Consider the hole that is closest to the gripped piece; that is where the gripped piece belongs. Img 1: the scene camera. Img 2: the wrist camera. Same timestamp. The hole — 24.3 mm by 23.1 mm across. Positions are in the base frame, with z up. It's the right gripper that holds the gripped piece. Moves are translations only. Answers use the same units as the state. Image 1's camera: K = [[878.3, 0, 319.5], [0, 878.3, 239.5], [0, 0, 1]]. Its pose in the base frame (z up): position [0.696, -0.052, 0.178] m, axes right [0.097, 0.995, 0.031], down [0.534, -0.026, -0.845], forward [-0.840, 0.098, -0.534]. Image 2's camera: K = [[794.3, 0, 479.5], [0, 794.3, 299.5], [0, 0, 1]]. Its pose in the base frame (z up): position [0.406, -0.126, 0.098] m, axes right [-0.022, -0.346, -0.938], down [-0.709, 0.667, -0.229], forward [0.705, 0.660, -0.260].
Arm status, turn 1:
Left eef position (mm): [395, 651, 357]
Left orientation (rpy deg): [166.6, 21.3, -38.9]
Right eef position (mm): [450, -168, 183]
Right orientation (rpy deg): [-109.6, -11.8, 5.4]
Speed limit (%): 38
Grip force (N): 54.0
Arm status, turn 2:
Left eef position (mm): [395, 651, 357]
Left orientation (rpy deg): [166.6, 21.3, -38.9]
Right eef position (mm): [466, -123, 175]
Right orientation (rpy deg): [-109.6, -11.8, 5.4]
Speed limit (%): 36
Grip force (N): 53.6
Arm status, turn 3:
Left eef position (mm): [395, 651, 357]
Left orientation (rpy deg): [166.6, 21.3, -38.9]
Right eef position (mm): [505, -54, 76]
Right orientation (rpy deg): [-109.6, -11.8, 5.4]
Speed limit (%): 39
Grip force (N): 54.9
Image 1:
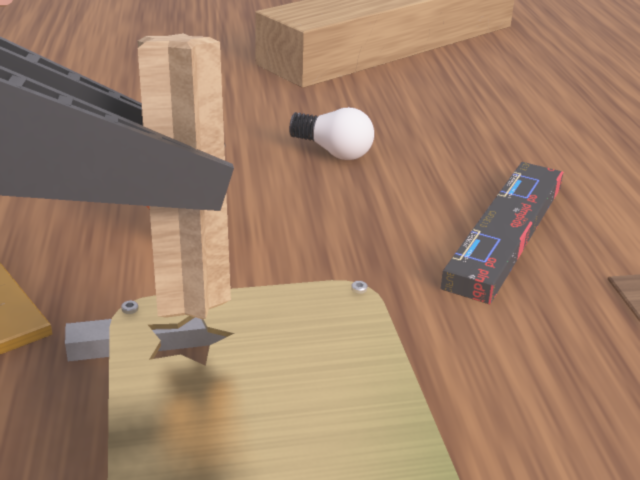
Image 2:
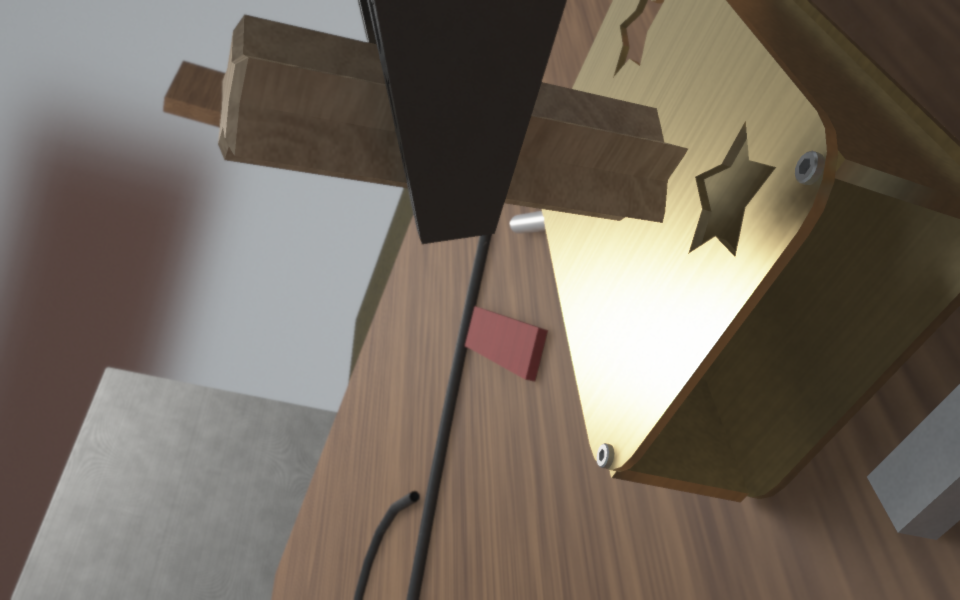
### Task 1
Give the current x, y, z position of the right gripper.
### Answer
[505, -54, 76]
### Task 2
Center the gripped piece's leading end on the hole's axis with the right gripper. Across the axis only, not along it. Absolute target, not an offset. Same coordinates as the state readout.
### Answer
[502, -56, 76]
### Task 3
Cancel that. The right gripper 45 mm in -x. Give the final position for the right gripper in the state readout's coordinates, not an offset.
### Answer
[460, -54, 76]
